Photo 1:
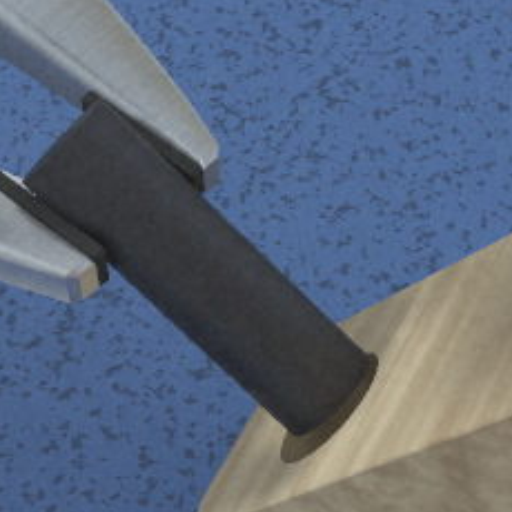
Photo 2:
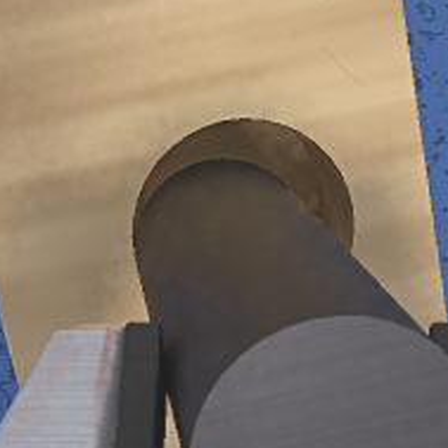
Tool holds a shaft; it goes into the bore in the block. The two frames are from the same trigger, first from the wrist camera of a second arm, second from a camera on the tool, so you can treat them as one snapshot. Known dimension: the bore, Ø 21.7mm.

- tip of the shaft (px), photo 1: (329, 394)
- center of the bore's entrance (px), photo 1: (328, 407)
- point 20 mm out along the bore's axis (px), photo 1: (231, 324)
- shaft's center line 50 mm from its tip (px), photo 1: (91, 169)
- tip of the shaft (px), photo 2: (223, 247)
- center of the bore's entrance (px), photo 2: (245, 232)
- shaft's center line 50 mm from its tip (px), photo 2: (319, 423)
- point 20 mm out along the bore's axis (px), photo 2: (288, 281)
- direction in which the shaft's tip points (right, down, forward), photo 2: [-0.15, -0.33, 0.93]
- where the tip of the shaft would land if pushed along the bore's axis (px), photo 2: (222, 245)
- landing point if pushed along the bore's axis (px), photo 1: (332, 397)

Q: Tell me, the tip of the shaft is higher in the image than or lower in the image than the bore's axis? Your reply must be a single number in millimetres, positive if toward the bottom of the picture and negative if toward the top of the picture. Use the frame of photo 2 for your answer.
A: 1.2

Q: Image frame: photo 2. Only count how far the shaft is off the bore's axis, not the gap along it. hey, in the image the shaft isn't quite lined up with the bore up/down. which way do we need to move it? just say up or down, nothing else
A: up

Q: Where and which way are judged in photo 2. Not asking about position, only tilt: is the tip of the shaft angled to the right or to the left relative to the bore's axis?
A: right

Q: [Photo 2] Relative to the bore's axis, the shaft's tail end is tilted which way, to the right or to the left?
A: left
